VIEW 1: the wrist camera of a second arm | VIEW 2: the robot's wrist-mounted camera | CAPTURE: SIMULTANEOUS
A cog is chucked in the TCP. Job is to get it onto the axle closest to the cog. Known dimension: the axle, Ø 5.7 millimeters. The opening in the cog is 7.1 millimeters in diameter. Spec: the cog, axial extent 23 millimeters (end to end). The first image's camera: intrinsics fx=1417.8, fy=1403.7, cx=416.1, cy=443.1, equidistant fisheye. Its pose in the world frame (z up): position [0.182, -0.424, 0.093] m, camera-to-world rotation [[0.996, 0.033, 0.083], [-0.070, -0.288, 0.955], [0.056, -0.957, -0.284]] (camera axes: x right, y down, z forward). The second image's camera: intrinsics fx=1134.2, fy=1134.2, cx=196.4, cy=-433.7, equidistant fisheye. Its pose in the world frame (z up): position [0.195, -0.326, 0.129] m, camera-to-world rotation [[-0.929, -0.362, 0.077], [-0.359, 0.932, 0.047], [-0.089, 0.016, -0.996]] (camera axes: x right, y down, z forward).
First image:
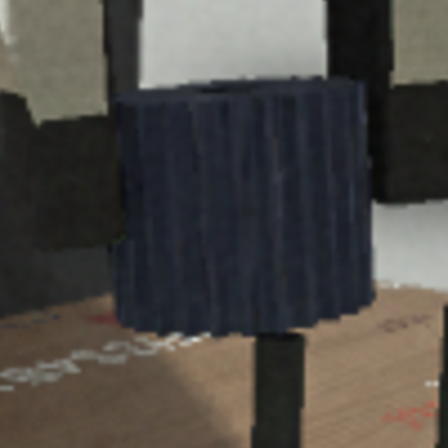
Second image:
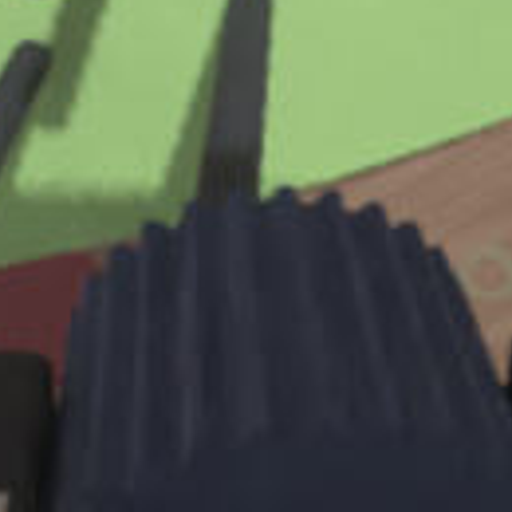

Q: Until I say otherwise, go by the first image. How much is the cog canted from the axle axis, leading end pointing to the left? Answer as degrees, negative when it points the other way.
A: -6
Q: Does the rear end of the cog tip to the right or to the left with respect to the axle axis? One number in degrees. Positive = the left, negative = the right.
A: 6
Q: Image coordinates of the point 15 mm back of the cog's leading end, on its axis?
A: (234, 168)
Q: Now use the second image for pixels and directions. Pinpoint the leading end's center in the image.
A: (269, 342)
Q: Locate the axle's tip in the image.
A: (211, 313)
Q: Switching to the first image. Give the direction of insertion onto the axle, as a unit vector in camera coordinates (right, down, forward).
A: [-0.06, 0.96, 0.28]
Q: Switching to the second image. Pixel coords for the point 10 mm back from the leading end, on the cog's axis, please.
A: (280, 434)
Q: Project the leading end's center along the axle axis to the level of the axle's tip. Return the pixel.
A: (270, 311)
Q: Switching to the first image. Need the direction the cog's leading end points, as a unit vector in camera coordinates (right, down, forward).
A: [0.04, 0.94, 0.33]
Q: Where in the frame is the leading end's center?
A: (244, 304)
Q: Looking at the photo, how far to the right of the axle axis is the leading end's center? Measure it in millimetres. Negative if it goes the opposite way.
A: -4.0
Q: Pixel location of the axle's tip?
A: (280, 335)
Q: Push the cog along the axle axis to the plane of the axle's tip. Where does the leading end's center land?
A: (243, 337)
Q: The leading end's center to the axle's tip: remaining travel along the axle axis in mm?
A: 3.7 mm
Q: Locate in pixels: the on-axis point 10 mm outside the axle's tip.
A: (283, 246)
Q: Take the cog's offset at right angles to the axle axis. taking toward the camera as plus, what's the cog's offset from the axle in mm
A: +1.8 mm
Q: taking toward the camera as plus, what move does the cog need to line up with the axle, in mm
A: -1.8 mm
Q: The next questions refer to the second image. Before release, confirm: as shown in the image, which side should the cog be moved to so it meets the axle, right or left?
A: Left
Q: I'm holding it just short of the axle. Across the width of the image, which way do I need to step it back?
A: To the left.
